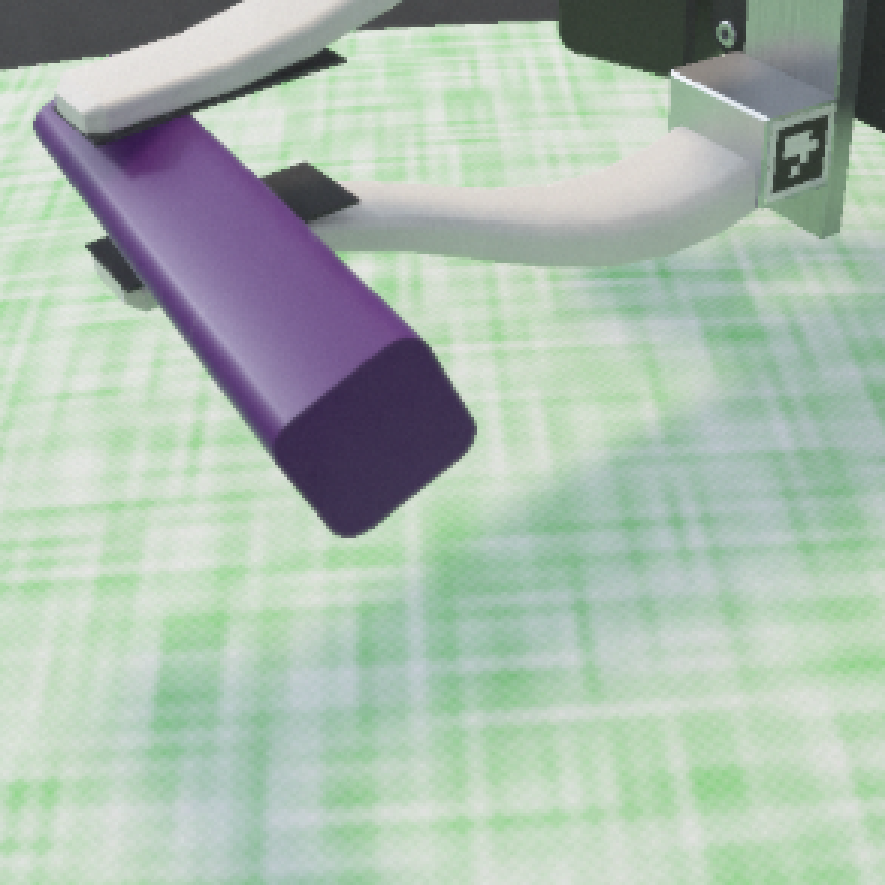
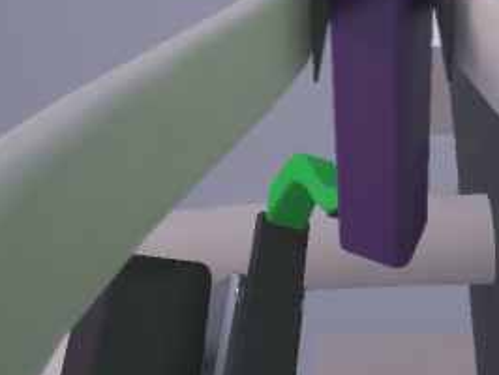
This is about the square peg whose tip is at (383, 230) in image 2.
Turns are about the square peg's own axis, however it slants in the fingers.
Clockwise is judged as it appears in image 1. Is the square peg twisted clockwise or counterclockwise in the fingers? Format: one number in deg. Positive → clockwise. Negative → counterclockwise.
-22
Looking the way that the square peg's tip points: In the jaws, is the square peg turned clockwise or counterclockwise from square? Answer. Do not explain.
clockwise
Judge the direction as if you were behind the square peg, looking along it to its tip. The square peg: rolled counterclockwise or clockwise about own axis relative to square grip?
clockwise
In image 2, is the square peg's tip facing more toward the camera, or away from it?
away
